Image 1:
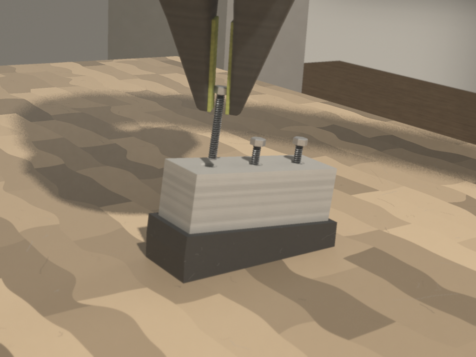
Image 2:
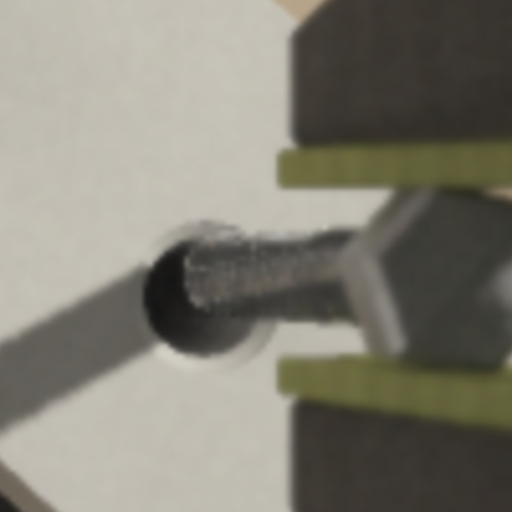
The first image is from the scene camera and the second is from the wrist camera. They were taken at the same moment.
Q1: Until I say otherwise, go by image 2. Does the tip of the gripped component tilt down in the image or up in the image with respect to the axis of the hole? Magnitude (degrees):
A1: 0 degrees
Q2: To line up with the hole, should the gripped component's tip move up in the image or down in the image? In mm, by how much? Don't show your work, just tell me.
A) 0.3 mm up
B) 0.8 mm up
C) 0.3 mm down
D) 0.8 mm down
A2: D
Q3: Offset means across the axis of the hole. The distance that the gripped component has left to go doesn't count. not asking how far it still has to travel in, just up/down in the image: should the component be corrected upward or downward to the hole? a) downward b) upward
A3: a
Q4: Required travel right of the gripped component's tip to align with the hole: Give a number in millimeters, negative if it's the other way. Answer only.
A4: 0.0
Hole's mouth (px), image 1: [208, 165]
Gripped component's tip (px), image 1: [212, 159]
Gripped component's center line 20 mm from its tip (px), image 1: [220, 98]
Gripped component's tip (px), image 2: [222, 275]
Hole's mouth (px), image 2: [206, 297]
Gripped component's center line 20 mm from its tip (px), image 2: [411, 277]
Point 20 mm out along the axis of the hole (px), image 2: [385, 306]
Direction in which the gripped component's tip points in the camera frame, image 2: [-0.04, 0.03, 1.00]
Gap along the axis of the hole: 2.2 mm
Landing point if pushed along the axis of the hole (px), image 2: [206, 275]
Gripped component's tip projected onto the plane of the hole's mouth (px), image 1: [211, 165]
